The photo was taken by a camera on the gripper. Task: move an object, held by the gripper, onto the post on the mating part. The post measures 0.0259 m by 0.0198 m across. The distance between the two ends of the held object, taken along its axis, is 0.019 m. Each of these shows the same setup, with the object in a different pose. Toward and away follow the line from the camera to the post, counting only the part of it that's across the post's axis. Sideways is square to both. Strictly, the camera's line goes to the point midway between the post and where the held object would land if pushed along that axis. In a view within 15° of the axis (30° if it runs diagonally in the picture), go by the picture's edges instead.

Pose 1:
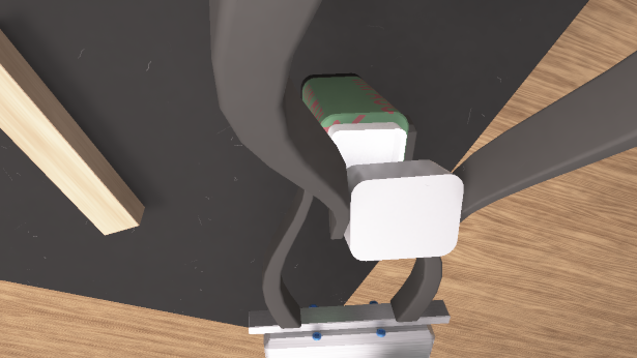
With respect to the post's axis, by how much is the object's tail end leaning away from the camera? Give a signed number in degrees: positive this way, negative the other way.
-6
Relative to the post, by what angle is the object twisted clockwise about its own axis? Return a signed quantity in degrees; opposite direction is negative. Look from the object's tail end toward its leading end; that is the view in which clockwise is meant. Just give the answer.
-3

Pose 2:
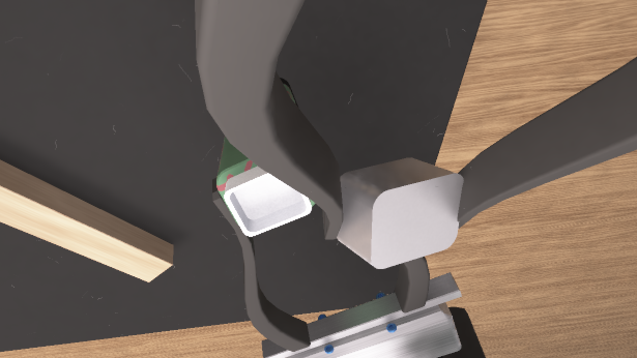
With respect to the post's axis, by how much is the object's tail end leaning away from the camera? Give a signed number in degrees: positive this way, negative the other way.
-2
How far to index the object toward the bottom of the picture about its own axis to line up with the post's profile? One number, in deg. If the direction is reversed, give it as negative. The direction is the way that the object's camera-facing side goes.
20

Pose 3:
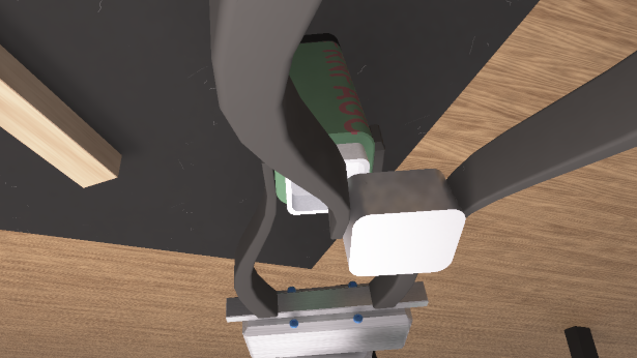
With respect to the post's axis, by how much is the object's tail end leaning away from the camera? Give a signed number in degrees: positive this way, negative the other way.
0
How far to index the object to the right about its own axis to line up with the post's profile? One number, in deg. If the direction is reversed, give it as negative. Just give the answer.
0

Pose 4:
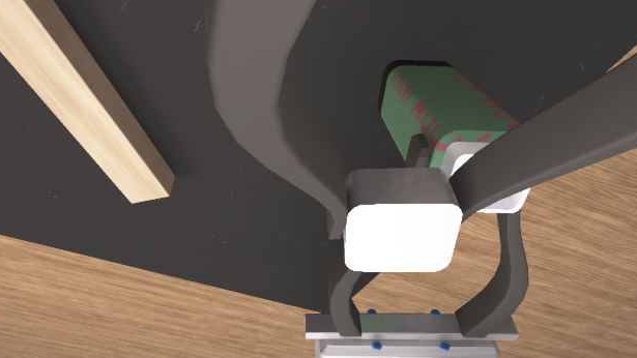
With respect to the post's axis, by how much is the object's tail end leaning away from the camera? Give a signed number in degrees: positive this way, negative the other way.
0
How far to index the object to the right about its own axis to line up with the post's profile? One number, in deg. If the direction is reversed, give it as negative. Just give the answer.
6

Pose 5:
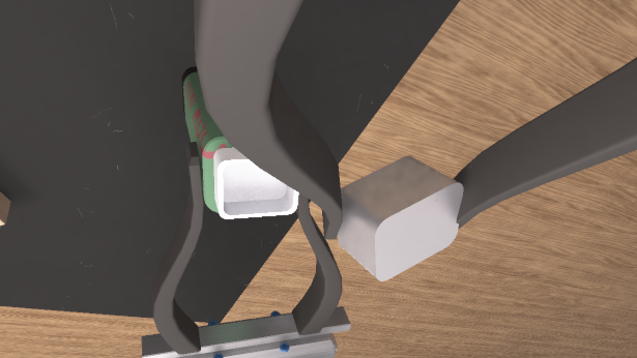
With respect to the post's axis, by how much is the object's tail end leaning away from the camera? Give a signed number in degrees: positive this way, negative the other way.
9
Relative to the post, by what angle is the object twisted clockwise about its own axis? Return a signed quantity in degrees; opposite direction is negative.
-16
